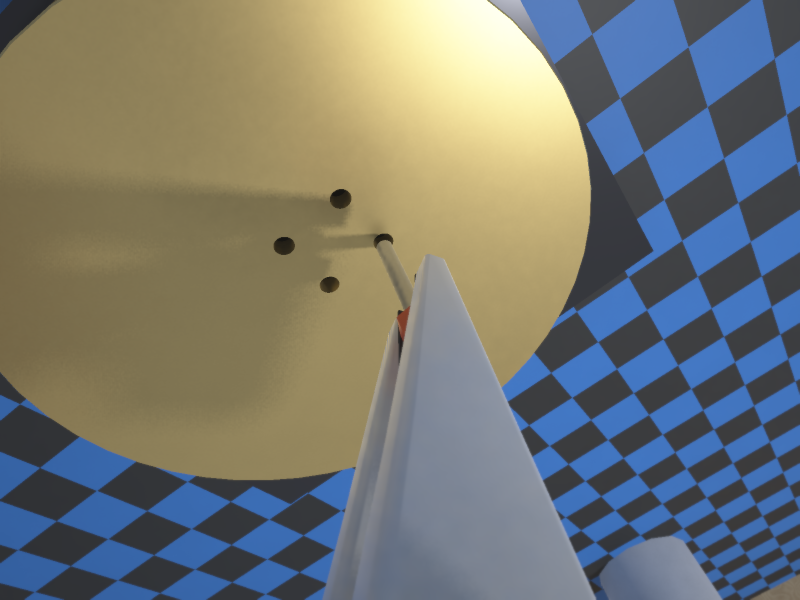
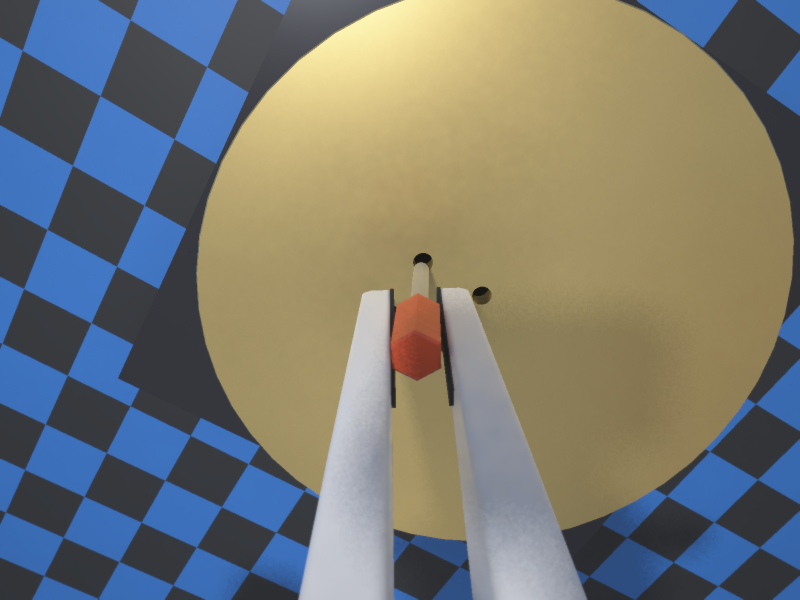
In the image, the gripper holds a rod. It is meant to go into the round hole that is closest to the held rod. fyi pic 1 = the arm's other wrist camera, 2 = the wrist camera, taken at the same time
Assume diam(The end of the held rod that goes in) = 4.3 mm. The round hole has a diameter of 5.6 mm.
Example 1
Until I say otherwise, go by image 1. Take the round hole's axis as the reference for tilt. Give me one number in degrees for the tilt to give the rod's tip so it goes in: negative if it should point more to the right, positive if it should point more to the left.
-2°
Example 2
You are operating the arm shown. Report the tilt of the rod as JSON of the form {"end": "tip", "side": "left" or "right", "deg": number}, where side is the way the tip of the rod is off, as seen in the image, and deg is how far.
{"end": "tip", "side": "left", "deg": 2}
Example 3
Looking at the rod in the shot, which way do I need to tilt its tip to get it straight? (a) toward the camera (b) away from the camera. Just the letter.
a
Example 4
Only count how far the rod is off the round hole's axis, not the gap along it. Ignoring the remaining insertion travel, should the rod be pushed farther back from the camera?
Yes.
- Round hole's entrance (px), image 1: (383, 242)
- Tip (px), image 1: (384, 247)
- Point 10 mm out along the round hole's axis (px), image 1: (391, 261)
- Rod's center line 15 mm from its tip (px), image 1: (398, 276)
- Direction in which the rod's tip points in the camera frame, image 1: [-0.25, -0.56, 0.79]
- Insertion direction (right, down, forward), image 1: [-0.24, -0.60, 0.77]
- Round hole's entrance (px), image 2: (423, 262)
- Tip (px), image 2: (421, 270)
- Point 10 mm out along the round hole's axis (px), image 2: (424, 273)
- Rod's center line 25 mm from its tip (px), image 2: (419, 302)
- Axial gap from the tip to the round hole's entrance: 4.0 mm
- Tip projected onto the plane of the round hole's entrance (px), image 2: (420, 265)
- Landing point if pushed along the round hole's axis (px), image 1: (381, 239)
